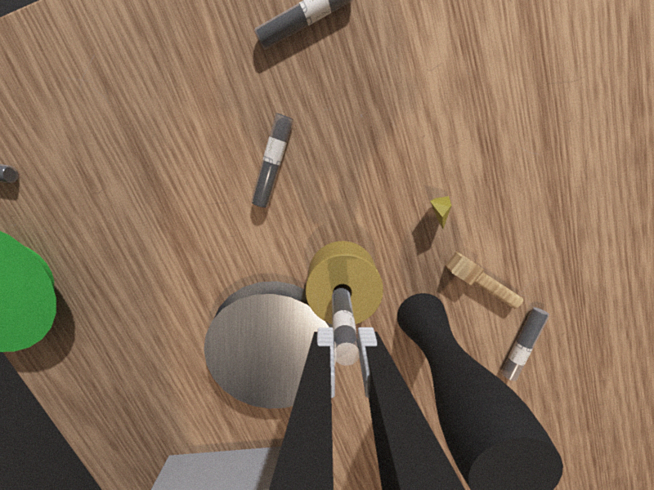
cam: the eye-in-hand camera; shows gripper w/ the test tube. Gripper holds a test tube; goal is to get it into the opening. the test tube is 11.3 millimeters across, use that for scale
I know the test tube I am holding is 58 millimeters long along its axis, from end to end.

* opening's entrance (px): [342, 292]
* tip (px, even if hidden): [340, 296]
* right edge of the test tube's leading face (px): [349, 295]
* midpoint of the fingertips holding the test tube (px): [345, 337]
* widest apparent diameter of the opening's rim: 19 px
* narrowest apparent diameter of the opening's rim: 18 px
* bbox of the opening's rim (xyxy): [332, 283, 352, 301]
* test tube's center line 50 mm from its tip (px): [345, 344]
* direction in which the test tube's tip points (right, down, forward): [0.00, -0.27, 0.96]
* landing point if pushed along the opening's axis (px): [340, 292]

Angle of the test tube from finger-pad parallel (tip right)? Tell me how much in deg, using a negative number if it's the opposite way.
0

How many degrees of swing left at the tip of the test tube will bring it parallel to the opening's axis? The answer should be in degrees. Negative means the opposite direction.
0
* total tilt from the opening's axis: 0 degrees
